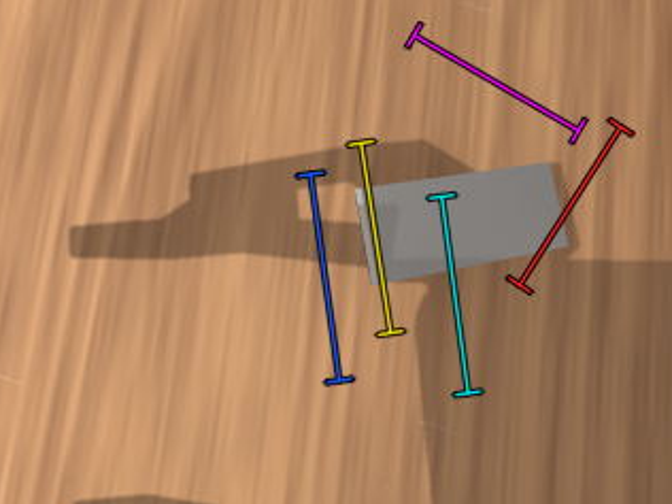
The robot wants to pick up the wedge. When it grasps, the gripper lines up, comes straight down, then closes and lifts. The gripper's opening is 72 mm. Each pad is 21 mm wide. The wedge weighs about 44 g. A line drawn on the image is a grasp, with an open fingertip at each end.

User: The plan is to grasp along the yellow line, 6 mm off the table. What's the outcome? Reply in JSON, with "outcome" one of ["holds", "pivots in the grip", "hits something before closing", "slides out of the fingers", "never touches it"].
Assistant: {"outcome": "holds"}
